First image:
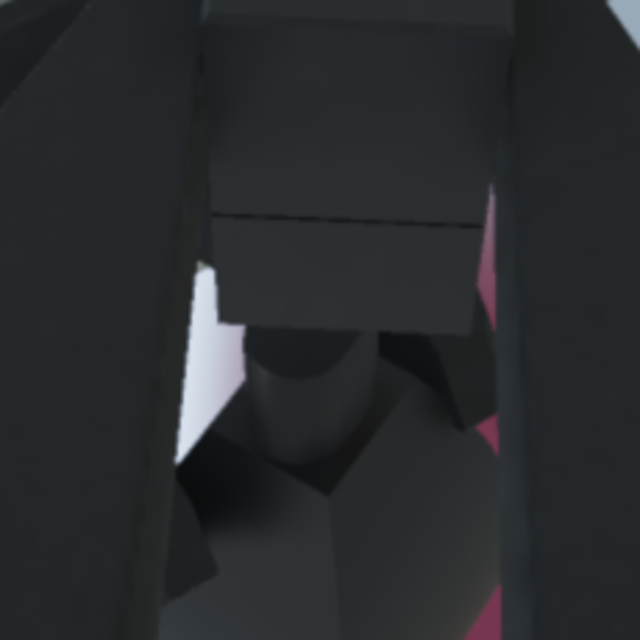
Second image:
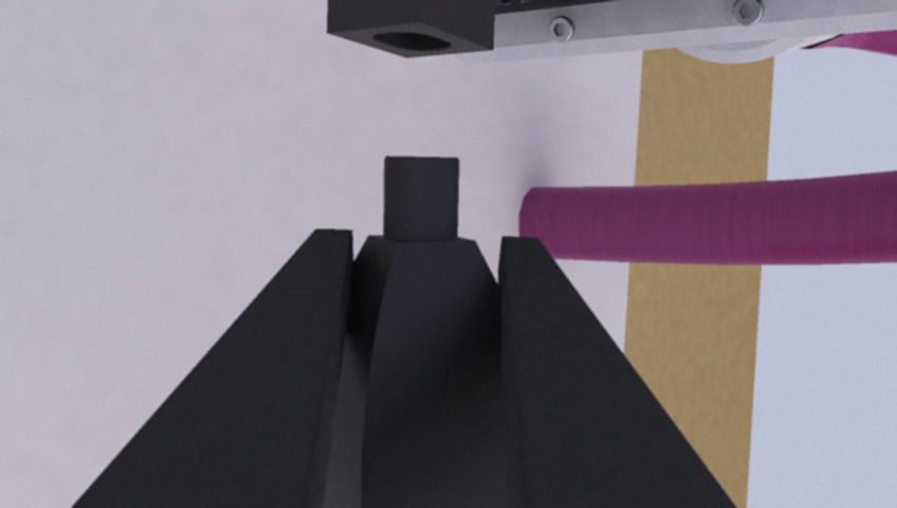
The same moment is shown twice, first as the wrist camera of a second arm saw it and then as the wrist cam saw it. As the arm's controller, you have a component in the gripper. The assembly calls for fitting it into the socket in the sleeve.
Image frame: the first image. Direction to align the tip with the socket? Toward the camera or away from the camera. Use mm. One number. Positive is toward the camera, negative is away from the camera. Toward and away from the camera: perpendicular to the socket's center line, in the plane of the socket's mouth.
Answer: 0.1
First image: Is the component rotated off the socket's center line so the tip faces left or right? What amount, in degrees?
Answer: 1° left
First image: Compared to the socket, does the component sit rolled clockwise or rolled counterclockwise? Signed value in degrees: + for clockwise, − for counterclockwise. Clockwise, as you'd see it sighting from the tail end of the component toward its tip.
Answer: -31
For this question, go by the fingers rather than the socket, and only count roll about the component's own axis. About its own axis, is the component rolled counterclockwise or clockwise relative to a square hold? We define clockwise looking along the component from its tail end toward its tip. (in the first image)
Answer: clockwise
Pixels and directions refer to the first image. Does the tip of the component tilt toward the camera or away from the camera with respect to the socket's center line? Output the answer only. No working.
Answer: away
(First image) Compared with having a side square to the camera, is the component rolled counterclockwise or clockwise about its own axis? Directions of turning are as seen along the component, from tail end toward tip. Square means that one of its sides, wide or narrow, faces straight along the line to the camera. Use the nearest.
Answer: counterclockwise
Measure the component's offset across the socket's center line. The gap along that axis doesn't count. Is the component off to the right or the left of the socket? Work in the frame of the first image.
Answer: It's off to the left.
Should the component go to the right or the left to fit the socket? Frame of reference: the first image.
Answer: It should go to the right.
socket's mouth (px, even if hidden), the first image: (349, 199)
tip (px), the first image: (310, 317)
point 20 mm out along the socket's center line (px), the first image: (341, 387)
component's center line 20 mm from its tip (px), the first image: (315, 498)
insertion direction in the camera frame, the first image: [0.04, -0.57, -0.82]
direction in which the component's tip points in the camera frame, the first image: [0.01, -0.62, -0.78]
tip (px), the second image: (422, 156)
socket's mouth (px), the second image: (412, 42)
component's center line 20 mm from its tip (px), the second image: (419, 341)
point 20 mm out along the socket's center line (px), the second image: (406, 229)
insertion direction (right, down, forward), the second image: [0.04, -1.00, -0.04]
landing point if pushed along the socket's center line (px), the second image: (426, 40)
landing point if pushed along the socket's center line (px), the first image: (312, 196)
